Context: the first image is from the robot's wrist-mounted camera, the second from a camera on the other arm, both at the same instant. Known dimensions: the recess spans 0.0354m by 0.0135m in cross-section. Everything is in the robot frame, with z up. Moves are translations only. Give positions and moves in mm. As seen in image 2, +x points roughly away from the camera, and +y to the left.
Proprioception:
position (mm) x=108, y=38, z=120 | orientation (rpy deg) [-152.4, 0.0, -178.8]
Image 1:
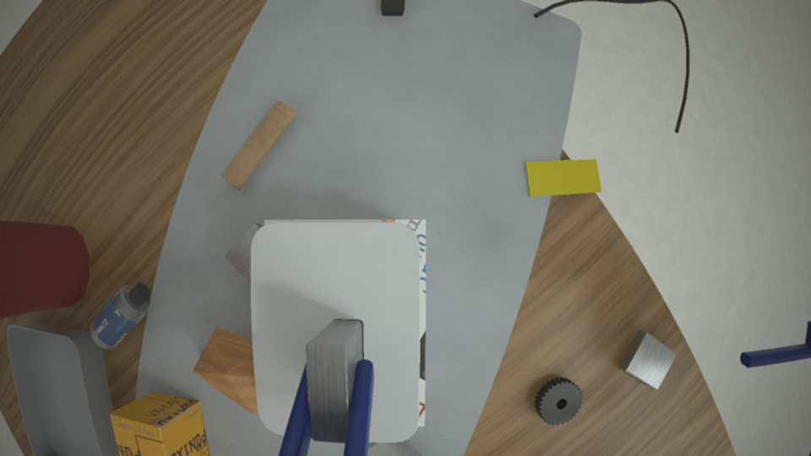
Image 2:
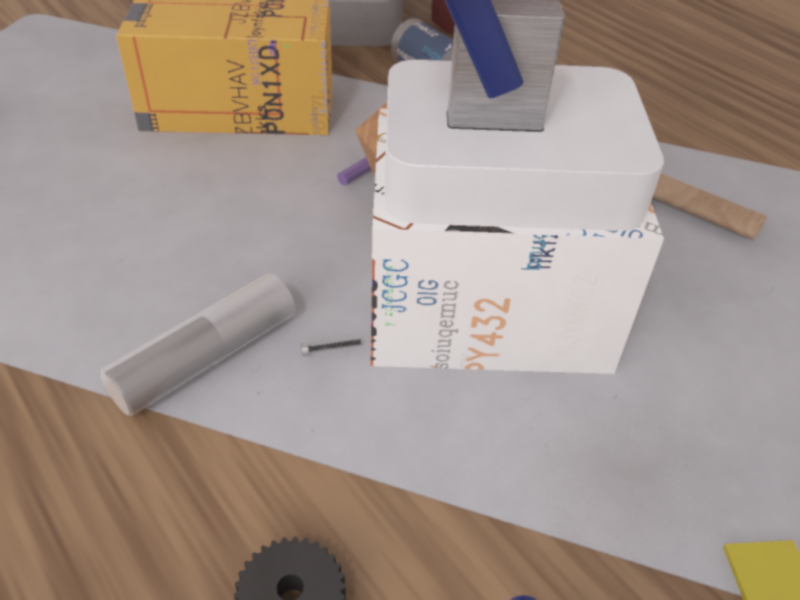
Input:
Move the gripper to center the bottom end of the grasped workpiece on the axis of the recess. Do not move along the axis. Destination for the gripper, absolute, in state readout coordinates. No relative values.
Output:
x=108, y=38, z=120
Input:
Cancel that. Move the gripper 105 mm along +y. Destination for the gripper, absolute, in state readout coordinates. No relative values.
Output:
x=108, y=143, z=120
